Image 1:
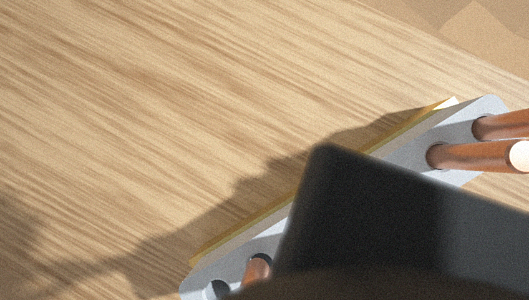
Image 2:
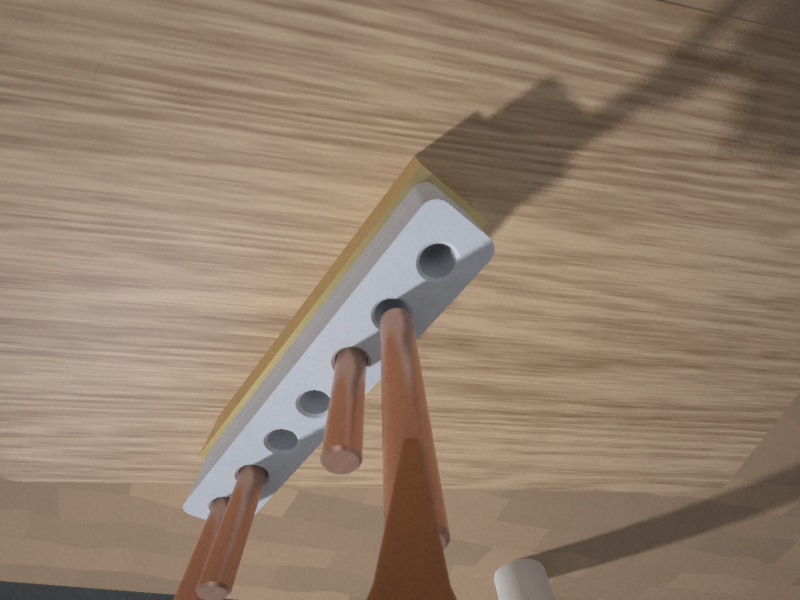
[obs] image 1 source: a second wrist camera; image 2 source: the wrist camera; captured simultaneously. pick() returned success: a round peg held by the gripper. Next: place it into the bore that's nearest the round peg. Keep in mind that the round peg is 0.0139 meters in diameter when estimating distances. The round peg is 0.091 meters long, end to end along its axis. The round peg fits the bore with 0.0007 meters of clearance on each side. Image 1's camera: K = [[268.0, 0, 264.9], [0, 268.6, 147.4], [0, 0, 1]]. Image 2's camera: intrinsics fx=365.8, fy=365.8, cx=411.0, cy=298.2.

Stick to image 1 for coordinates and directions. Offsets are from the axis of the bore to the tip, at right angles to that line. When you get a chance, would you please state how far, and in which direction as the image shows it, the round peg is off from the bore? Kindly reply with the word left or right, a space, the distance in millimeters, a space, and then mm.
left 1.7 mm
